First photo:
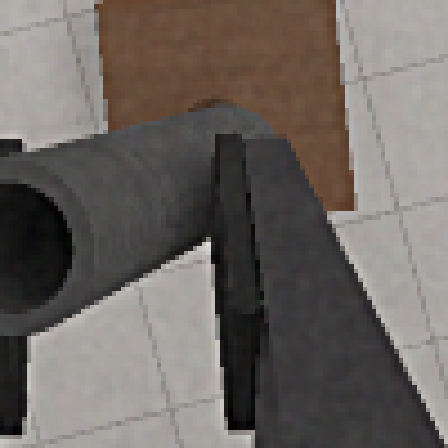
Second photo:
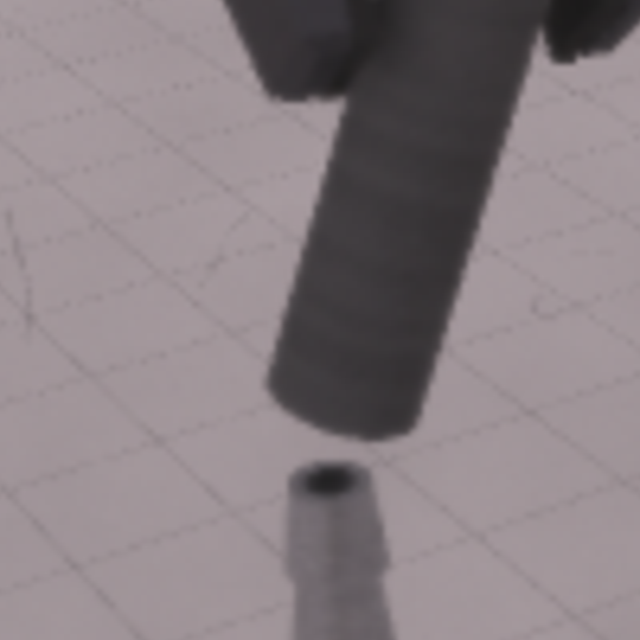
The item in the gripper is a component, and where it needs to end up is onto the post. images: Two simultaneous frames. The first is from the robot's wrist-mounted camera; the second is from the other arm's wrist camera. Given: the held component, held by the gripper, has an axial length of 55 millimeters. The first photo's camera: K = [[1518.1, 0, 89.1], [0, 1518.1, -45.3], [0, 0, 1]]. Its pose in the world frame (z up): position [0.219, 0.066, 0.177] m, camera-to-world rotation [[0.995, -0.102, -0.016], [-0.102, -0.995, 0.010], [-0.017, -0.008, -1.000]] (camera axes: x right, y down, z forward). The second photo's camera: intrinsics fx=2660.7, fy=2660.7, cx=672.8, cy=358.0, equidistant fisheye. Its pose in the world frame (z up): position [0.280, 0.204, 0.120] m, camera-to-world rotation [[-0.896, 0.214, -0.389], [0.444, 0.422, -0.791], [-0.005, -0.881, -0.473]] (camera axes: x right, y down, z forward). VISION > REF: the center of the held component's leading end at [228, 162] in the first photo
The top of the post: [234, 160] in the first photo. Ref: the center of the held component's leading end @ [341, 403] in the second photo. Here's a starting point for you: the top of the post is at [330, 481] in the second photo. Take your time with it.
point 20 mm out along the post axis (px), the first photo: [252, 189]
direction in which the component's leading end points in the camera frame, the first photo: [0.34, 0.03, 0.94]
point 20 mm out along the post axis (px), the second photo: [311, 232]
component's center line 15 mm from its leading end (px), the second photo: [397, 213]
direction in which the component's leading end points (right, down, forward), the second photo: [-0.31, 0.88, 0.37]
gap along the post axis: 6.6 mm
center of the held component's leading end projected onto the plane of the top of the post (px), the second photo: [347, 482]
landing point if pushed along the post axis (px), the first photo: [223, 154]
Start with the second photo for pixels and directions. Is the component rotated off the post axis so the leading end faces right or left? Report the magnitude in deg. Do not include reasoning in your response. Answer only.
19° left
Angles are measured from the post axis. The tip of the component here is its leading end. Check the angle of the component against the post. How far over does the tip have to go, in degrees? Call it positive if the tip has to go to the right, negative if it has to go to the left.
+19°
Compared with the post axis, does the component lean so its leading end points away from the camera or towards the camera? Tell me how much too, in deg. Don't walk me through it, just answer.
3° towards
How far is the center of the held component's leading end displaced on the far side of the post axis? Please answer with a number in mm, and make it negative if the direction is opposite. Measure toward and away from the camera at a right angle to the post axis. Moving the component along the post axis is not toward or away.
-0.4
